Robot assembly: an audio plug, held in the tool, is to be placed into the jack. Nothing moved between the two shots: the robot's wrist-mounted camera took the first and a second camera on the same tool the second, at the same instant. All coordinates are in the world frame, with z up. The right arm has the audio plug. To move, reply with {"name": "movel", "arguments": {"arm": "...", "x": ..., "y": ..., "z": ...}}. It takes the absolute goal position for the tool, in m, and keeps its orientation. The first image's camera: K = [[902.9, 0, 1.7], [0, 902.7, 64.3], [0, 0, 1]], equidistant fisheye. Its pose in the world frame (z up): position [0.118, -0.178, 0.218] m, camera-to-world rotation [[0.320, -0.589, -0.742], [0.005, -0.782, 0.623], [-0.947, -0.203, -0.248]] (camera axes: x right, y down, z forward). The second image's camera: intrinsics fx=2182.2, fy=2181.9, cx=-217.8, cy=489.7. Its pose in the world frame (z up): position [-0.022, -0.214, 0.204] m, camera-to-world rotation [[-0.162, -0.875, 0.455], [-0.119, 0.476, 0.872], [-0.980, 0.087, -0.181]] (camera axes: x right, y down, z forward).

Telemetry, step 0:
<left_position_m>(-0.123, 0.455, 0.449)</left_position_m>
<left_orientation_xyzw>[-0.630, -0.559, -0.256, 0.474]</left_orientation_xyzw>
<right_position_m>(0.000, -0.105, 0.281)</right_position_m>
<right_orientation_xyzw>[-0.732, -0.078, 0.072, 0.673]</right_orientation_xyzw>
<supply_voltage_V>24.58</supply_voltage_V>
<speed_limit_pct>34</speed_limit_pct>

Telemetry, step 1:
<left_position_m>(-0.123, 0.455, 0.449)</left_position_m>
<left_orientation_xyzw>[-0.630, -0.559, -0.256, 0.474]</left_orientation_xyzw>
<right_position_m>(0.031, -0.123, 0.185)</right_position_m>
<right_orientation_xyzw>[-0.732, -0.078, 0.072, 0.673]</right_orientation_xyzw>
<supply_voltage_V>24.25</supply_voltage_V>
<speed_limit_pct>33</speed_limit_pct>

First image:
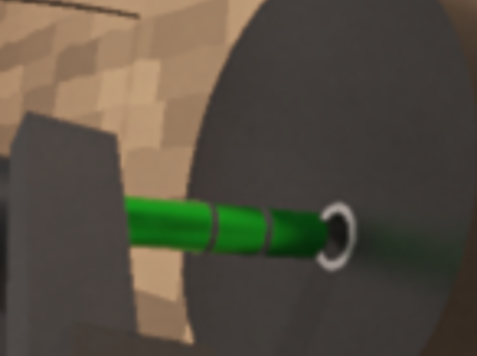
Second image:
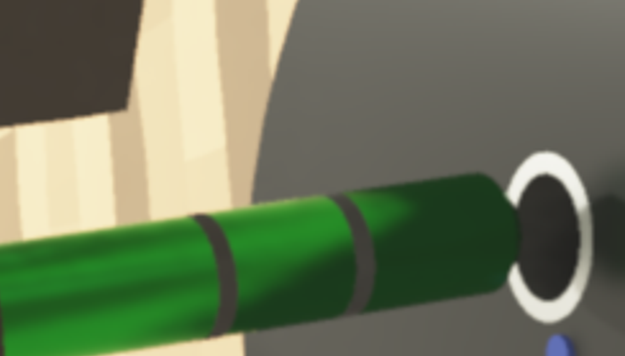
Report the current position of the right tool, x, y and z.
(0.031, -0.123, 0.185)
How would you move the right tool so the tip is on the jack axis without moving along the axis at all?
{"name": "movel", "arguments": {"arm": "right", "x": 0.031, "y": -0.123, "z": 0.185}}
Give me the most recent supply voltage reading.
24.25 V
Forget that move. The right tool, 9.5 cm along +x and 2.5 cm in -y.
{"name": "movel", "arguments": {"arm": "right", "x": 0.126, "y": -0.148, "z": 0.185}}
